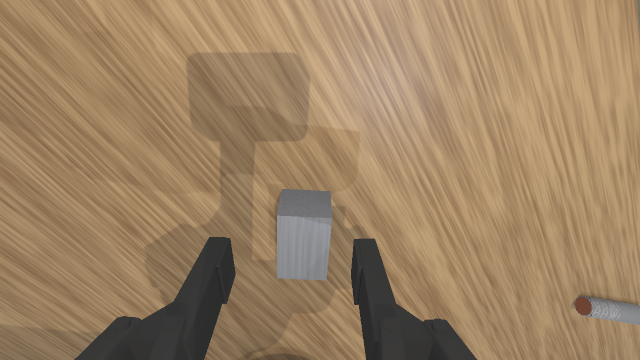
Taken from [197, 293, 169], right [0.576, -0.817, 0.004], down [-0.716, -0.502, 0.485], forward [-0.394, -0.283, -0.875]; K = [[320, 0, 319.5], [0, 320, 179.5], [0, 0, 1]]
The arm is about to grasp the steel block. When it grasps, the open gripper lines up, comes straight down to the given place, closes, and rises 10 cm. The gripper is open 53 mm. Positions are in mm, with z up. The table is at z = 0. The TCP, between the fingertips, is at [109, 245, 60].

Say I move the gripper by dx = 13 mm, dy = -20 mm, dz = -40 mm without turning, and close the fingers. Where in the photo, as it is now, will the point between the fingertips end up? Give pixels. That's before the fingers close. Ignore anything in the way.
[340, 208]

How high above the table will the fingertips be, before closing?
20 mm

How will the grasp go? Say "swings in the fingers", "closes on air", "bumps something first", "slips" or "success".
bumps something first
